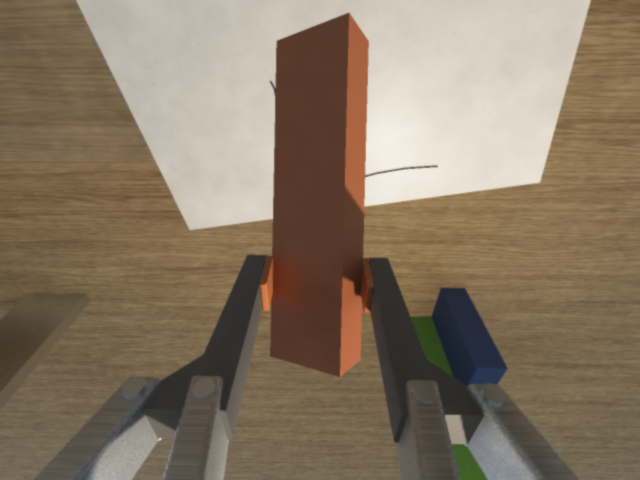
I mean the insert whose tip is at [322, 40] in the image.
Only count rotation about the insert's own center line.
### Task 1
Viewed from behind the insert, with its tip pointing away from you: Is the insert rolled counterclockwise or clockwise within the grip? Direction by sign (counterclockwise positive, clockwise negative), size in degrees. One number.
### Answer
31
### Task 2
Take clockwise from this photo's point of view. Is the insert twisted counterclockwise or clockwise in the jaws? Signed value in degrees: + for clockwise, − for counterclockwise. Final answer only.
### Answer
-31
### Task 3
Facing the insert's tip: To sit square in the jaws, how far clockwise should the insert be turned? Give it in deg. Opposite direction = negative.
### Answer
-31
